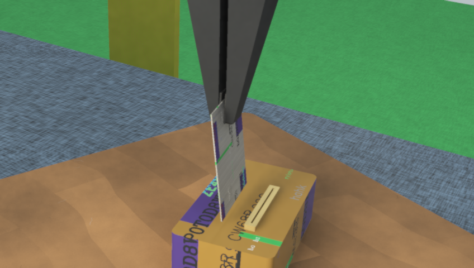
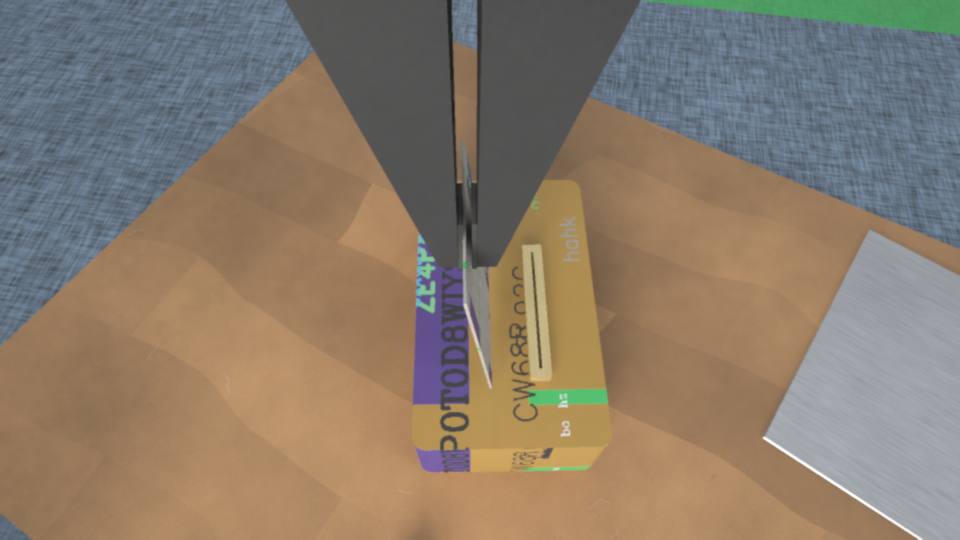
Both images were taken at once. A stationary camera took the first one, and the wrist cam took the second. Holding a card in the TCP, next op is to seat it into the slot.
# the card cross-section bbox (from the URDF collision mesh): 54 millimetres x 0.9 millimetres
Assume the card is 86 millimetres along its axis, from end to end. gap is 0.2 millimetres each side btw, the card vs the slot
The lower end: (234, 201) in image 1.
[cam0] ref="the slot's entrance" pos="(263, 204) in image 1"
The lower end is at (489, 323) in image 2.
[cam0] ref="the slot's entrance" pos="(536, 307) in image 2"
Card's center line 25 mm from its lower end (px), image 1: (232, 173)
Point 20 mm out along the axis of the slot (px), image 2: (540, 284)

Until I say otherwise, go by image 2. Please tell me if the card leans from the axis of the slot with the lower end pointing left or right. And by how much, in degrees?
5° right

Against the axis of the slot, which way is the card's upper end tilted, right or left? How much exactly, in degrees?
5° left
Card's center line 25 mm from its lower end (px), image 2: (483, 299)
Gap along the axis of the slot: 2 mm
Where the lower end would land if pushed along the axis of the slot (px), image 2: (488, 325)
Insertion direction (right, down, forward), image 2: [-0.01, 0.50, 0.86]
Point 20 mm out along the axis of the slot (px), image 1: (264, 181)

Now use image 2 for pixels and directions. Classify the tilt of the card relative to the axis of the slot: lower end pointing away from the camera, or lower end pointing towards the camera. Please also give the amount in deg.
5° away

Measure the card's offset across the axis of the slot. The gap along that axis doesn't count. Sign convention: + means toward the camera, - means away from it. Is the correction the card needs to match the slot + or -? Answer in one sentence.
The correction is -.

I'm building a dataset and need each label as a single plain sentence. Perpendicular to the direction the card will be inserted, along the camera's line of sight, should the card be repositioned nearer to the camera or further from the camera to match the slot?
It should be repositioned further from the camera.
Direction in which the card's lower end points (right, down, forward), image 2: [0.09, 0.44, 0.89]
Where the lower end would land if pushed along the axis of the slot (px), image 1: (234, 204)

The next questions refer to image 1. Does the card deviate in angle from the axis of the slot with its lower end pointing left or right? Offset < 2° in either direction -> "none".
Right

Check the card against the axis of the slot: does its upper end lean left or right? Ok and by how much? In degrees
7° left

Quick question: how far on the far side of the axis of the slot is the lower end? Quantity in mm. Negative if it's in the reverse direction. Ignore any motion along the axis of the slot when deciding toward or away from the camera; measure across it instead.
-2

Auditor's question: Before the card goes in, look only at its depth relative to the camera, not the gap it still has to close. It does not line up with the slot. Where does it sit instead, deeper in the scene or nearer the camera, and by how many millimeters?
Nearer the camera, 2 mm

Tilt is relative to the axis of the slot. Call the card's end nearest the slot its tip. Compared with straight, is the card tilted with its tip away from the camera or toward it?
It's tilted with its tip away from the camera.

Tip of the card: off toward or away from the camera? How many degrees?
Away, 2°
